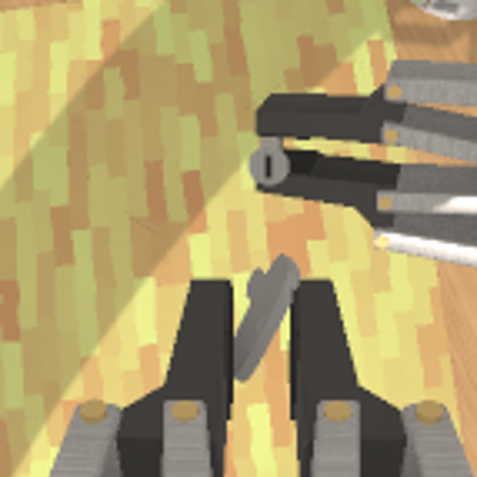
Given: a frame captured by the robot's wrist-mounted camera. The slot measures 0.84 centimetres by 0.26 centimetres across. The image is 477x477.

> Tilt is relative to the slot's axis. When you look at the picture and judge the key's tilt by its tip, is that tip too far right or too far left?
The tip is too far left.

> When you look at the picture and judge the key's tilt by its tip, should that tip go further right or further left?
The tip should go further right.

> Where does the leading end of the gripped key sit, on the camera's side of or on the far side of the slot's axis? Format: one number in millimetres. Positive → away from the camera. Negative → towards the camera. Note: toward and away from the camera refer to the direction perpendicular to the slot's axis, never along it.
+10.8

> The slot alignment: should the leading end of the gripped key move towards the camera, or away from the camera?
Towards

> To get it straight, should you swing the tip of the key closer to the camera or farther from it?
closer

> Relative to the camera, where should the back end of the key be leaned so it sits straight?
Away from the camera

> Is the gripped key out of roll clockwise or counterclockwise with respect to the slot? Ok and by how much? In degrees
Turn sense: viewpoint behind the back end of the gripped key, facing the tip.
Unclear from this view: probably between 55° clockwise and 18° clockwise. I'd look again from closer, or from another side.

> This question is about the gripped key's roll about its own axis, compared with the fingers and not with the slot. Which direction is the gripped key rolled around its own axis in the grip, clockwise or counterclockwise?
Clockwise

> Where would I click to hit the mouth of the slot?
[268, 166]

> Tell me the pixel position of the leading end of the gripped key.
[252, 278]

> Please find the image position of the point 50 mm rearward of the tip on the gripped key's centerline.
[266, 334]

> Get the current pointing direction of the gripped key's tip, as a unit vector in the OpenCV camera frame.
[-0.09, -0.26, 0.96]

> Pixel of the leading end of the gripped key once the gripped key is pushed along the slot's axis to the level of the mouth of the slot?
[266, 195]

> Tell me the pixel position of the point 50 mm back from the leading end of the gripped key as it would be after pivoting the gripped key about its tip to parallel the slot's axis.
[234, 396]
